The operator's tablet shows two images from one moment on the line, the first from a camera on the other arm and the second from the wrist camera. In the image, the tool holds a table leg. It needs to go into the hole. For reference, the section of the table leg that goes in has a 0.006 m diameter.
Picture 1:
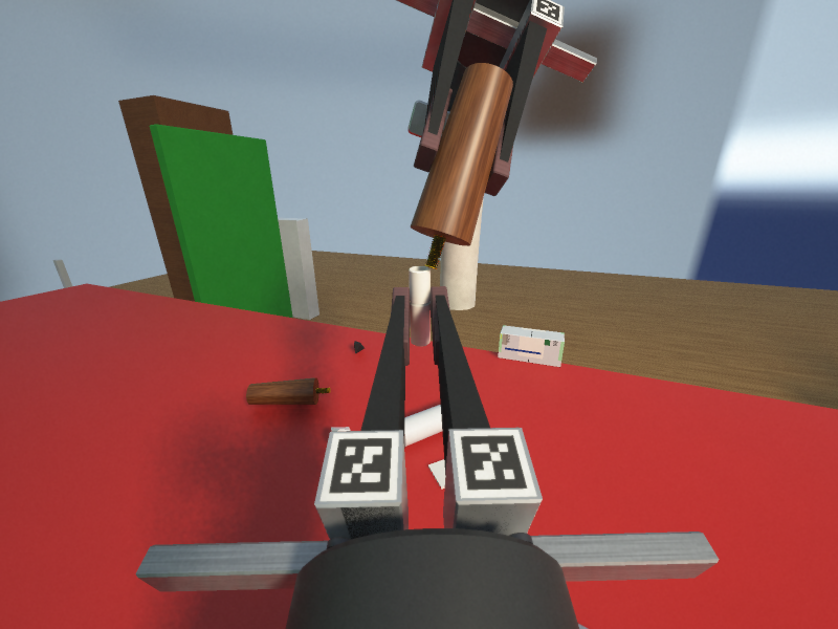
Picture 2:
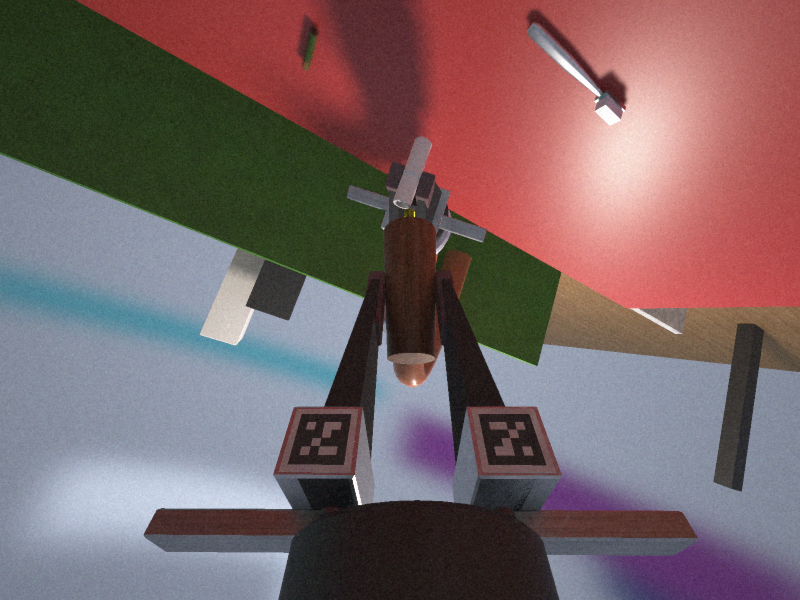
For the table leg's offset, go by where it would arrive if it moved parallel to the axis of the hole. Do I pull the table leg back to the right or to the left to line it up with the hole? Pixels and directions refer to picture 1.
left
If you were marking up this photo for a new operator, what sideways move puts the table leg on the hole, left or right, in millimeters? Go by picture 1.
Left, 5 mm
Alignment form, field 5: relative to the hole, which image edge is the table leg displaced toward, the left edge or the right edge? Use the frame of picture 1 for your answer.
Right edge
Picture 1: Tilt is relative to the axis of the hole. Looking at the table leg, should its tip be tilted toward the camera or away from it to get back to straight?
away
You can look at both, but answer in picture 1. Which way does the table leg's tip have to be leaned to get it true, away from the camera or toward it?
Away
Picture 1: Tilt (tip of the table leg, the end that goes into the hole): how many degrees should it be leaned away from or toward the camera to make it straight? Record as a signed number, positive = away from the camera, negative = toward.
18°
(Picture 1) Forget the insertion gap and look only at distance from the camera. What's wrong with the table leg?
Too close to the camera.
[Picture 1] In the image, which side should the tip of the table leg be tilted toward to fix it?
Right
